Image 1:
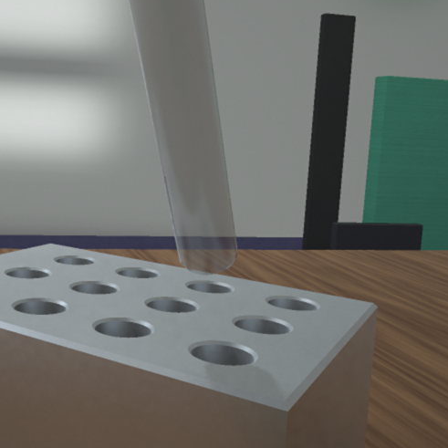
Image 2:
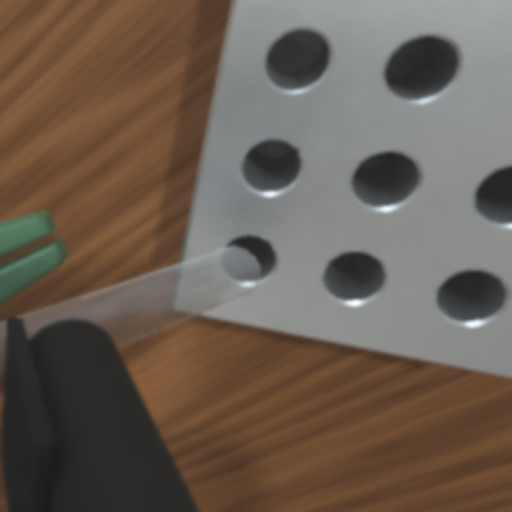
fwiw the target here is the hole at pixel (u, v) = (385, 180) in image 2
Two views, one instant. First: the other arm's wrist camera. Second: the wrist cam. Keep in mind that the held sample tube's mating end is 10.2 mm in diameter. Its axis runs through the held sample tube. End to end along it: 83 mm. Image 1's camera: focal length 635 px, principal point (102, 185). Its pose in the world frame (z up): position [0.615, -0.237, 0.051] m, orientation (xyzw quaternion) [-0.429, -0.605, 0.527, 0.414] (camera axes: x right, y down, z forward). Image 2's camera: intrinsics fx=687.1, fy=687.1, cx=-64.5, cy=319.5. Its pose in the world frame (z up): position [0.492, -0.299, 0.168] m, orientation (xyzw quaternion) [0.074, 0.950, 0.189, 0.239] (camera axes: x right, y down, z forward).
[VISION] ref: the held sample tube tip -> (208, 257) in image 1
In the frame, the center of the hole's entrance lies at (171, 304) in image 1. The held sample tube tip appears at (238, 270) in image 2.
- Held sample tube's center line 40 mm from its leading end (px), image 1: (172, 39)
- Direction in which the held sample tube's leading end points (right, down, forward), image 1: [0.21, 0.83, 0.51]
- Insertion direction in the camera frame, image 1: [-0.05, 0.99, 0.10]
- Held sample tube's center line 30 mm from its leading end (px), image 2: (137, 307)
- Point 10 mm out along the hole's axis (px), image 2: (391, 193)
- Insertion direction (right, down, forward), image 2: [0.43, -0.39, 0.81]
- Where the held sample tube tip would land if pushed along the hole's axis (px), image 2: (243, 245)
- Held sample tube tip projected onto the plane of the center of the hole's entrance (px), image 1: (202, 350)
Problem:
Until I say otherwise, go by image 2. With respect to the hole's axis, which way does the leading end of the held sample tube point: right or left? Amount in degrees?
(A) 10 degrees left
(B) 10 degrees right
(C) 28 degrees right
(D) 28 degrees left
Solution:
C
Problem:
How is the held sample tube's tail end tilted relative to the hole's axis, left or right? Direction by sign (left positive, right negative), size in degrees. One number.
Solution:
28
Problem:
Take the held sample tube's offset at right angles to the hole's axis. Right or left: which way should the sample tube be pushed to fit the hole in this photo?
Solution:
It should be pushed to the right.
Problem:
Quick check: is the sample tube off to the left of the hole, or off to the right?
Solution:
It's off to the left.
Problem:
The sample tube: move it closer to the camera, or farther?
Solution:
Closer
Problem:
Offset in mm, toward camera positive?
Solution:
-10 mm
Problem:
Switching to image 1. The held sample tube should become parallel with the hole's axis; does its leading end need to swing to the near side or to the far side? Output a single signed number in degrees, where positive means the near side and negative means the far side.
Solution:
28
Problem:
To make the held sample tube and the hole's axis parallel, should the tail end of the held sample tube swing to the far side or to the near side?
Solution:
Far side
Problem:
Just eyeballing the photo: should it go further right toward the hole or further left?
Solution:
It should go further left.
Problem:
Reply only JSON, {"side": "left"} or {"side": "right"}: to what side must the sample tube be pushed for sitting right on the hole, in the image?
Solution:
{"side": "left"}
